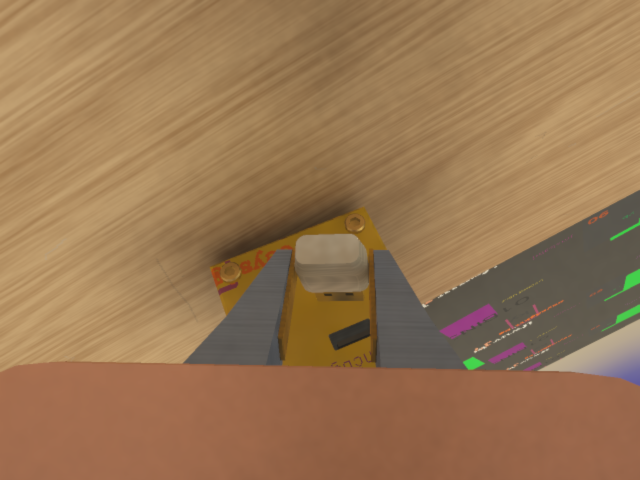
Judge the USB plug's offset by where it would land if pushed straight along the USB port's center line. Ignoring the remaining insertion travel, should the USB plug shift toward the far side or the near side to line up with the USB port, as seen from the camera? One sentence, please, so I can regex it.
It should shift toward the near side.
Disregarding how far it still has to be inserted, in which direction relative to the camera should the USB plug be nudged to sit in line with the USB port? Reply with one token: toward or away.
toward
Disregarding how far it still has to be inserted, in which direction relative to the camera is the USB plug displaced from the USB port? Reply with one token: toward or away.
away
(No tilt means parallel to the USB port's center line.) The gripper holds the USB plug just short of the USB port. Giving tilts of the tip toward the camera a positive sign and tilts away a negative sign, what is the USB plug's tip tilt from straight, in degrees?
-4°
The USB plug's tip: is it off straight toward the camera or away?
Away, by 4°.
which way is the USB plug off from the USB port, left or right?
left
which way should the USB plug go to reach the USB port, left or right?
right
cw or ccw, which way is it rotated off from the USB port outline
cw
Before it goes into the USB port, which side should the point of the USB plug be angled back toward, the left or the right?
It should be angled back toward the left.
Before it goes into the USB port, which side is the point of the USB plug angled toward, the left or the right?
It's angled toward the right.
